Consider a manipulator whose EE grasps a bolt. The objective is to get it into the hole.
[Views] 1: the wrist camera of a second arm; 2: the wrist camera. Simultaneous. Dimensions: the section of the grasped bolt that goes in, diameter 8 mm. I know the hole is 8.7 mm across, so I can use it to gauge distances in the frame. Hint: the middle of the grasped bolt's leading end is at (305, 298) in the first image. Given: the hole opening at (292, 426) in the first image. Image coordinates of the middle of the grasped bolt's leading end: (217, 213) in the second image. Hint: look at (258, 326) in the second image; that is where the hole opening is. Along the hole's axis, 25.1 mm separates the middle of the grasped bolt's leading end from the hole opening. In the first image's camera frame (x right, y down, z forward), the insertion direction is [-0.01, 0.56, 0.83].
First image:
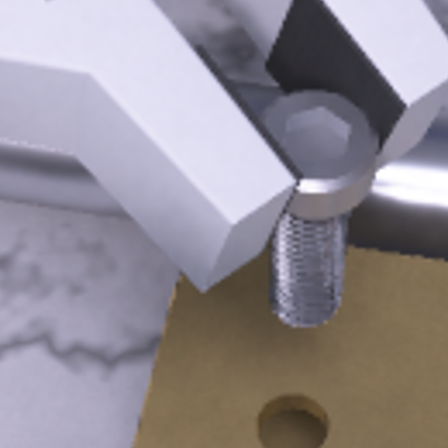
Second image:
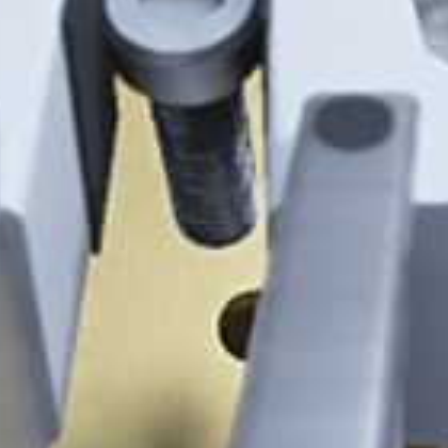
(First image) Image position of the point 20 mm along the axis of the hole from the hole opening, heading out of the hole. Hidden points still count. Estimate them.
(289, 340)
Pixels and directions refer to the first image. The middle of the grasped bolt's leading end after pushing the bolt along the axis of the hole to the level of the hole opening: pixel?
(307, 408)
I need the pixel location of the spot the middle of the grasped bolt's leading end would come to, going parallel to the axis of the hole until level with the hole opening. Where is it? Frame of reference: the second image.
(231, 332)
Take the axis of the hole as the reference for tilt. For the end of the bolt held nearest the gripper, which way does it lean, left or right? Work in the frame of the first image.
right
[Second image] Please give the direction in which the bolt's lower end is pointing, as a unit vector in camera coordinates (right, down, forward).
[0.06, 0.55, 0.83]
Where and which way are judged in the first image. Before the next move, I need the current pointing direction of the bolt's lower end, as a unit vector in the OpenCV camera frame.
[-0.05, 0.56, 0.83]
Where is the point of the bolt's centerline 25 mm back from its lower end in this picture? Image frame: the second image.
(188, 42)
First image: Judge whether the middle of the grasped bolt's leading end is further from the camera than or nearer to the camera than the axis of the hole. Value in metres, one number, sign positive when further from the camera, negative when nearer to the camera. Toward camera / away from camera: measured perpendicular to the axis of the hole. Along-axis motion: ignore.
0.0023
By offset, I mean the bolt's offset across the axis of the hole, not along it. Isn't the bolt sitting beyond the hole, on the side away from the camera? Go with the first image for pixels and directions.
Yes
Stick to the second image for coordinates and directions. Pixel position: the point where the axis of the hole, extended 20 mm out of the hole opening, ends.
(251, 233)
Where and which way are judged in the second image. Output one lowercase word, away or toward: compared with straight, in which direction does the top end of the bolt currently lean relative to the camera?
away
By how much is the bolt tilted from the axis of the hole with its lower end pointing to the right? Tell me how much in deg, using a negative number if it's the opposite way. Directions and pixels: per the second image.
2
